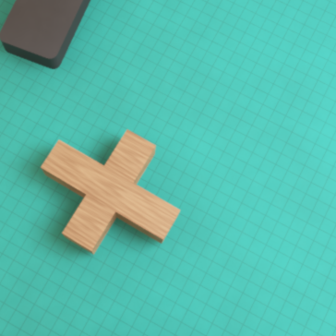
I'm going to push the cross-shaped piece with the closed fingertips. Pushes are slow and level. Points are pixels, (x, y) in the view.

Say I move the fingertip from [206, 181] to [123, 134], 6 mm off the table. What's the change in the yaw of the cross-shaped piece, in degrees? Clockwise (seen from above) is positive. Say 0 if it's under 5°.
-36

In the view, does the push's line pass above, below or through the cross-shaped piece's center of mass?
Above it

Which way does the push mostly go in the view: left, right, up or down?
left
